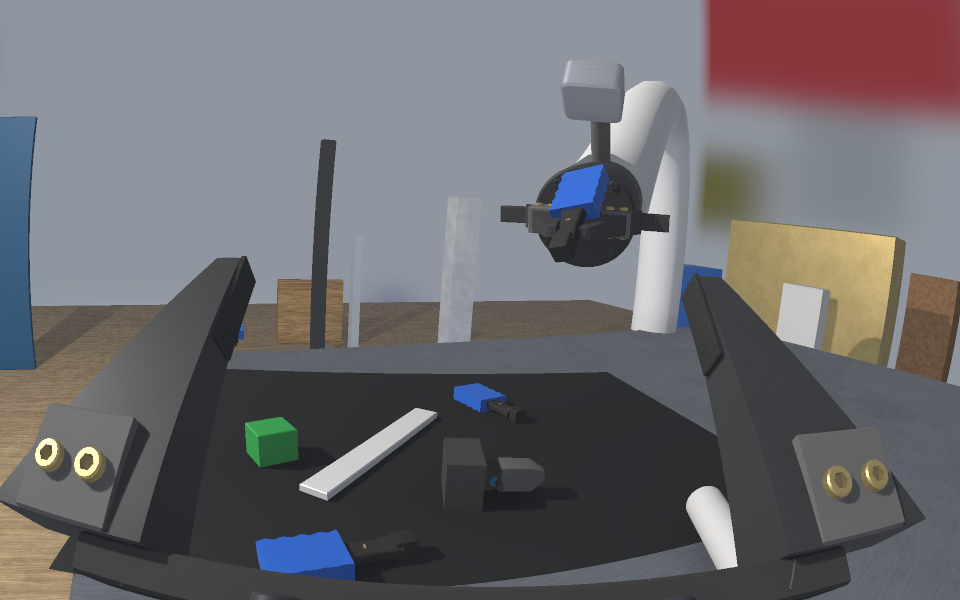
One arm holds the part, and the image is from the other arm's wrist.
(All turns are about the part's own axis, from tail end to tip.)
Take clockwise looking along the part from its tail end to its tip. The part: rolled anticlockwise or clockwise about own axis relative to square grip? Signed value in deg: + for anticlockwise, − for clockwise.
-19
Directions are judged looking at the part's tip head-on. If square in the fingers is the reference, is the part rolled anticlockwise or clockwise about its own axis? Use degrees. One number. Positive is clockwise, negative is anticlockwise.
-19
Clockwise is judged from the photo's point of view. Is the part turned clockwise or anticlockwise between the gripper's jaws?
Anticlockwise
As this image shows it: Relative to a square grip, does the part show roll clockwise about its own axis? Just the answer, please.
No
